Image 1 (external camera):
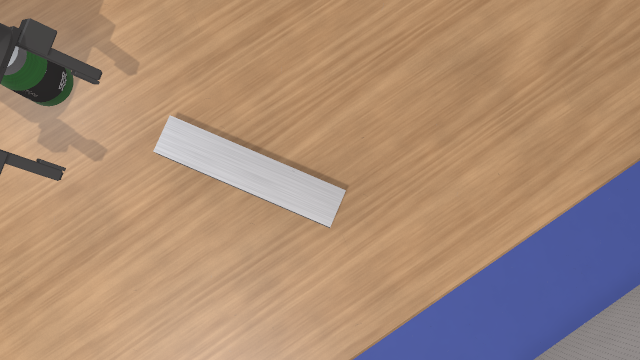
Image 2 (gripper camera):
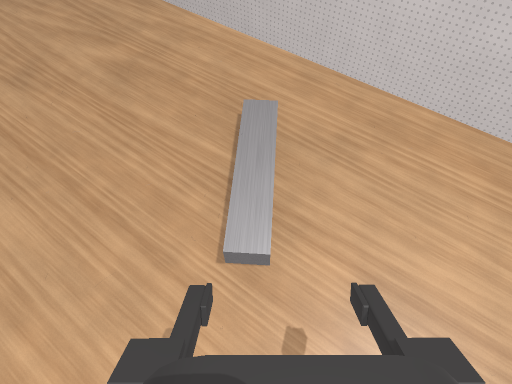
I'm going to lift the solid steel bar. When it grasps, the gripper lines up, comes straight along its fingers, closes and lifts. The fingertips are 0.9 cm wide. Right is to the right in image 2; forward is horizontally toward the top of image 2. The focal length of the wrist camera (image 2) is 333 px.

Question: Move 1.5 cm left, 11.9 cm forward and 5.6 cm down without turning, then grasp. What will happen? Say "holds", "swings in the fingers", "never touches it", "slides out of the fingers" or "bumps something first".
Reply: holds

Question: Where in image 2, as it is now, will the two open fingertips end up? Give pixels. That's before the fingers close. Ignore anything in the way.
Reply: (213, 164) and (290, 163)

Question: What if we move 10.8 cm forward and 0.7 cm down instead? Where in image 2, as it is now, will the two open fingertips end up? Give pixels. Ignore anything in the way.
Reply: (226, 128) and (321, 127)

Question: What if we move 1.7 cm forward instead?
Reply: (215, 256) and (344, 255)
